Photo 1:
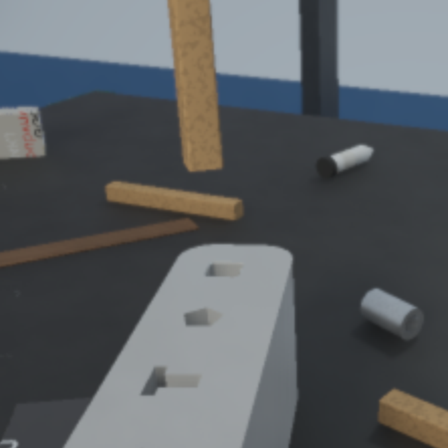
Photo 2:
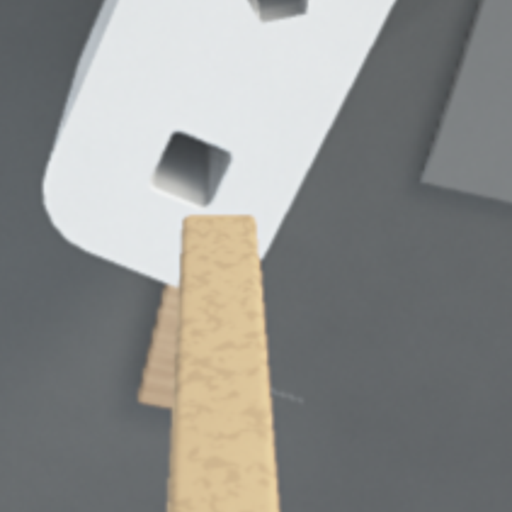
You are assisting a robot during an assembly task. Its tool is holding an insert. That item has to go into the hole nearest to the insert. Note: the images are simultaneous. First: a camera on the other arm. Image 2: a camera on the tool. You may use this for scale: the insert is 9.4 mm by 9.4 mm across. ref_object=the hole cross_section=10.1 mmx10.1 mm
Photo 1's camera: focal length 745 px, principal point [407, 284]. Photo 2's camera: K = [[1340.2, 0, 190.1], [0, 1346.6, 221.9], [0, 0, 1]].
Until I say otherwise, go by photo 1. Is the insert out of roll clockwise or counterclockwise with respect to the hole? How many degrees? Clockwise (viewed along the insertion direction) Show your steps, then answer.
Across its tip, its midline runs from [186, 166] to [219, 163]
Matched to the hole, that would run from [186, 164] to [220, 165]
So it's rolled about 25° counterclockwise
Final answer: 25 deg counterclockwise
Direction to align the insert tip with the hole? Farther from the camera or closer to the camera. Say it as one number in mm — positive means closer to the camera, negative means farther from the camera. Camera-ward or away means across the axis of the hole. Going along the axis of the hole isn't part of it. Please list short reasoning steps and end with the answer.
Photo 1: tip at [203, 165], hole at [224, 269]
Photo 2: tip at [219, 248], hole at [191, 170]
Let g be the gap along the axis, d the offset away from photo 1's camera, and s the offset to the right in photo 1
s ≈ -3.4 mm
In photo 1 it looks 29.9 mm out along the axis: 0.91 g + 0.42 d = 29.9
In photo 2 it looks 9.8 mm out along the axis: 0.37 g + 0.92 d - 0.14 s = 9.8
Solving: g = 34.6 mm, d = -3.8 mm
Final answer: -3.8
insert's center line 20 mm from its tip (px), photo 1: [196, 93]
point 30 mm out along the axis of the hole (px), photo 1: [216, 176]
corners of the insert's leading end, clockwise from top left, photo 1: [183, 161], [216, 158], [224, 168], [190, 171]
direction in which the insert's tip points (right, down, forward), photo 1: [-0.04, 0.89, 0.45]
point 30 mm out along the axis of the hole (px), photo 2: [187, 255]
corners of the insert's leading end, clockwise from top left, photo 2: [181, 215], [256, 214], [256, 281], [183, 282]
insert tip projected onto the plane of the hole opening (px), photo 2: [218, 150]
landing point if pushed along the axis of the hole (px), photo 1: [213, 275]
